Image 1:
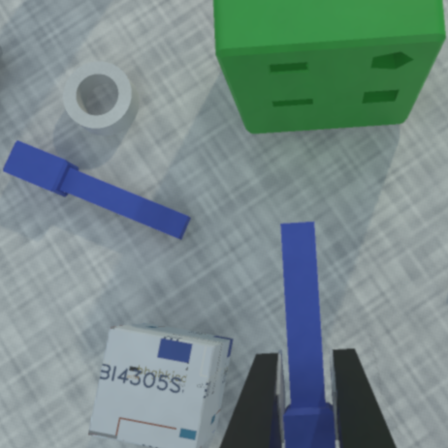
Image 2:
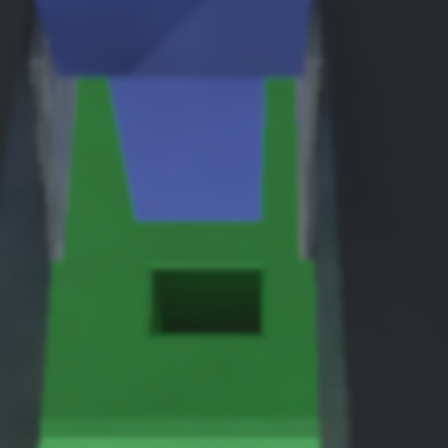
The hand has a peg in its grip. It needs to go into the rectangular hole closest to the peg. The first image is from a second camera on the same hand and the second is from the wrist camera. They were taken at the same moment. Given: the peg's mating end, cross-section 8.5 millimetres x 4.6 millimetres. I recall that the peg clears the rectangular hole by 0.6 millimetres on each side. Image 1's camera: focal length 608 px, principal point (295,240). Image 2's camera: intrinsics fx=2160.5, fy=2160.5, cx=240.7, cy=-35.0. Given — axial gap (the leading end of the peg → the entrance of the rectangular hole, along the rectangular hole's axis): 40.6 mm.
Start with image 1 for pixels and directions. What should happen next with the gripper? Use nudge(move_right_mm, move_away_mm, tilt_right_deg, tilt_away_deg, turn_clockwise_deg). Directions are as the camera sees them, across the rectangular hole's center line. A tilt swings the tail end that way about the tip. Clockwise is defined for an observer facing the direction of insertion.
nudge(0.1, 0.2, 0, 0, 0)
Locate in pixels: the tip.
(297,223)
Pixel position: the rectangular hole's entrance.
(288,68)
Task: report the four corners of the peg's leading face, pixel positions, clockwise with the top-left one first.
(280,223), (314,221), (314,223), (281,225)
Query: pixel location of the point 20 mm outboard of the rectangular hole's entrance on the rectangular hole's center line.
(293,143)
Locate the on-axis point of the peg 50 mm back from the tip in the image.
(309,427)
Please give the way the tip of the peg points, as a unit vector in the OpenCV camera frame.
[-0.06, -0.99, 0.11]
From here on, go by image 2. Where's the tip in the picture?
(198,188)
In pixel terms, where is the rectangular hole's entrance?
(206,299)
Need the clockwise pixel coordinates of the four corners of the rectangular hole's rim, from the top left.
(151,266), (261,266), (261,333), (150,333)
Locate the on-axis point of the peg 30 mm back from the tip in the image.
(188,58)
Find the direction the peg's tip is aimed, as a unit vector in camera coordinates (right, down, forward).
[0.00, 0.34, 0.94]
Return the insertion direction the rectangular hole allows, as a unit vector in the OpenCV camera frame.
[0.00, 0.34, 0.94]
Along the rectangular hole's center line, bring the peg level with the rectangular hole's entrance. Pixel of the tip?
(206,302)
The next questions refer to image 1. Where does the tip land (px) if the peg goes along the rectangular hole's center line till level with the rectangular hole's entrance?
(288,68)
